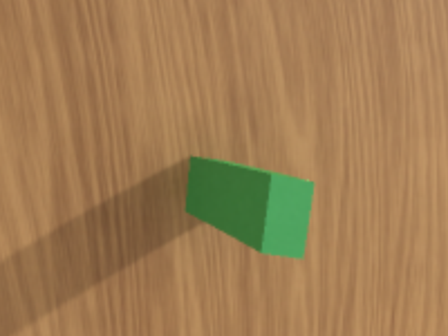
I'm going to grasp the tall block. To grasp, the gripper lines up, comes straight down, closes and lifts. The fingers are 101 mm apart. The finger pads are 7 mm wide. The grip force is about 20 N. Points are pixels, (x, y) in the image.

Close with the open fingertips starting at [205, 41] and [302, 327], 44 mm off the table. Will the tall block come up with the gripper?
No.
